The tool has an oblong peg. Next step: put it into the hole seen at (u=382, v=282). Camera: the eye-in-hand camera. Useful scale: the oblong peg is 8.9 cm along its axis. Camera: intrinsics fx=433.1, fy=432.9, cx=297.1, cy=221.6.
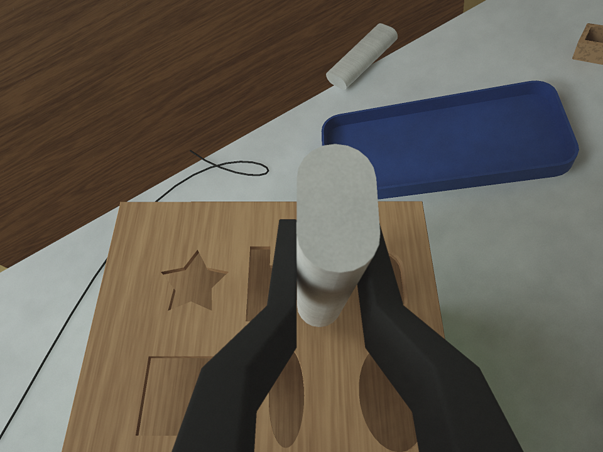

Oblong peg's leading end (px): (318, 289)
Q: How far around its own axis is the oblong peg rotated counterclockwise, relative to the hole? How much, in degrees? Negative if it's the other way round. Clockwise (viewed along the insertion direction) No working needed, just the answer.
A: 0
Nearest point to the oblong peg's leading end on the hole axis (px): (387, 271)
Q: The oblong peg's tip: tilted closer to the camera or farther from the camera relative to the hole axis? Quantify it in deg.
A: Farther, 8 degrees
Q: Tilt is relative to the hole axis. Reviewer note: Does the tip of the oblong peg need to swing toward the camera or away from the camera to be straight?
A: The tip needs to swing 8° toward the camera.
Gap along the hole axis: 11.7 mm
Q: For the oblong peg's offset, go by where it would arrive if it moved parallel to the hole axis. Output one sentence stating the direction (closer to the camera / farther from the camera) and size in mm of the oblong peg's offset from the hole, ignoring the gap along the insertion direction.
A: The oblong peg is 16.5 mm closer to the camera.
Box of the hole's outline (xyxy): [360, 250, 405, 316]
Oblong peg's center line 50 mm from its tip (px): (326, 255)
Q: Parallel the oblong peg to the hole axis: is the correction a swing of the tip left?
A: No
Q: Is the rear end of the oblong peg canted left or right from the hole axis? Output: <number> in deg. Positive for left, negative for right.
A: -3
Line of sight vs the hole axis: 24 degrees
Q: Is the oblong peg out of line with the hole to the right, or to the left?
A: left
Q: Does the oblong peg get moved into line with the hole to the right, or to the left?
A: right
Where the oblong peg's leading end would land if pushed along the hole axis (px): (317, 298)
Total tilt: 9 degrees
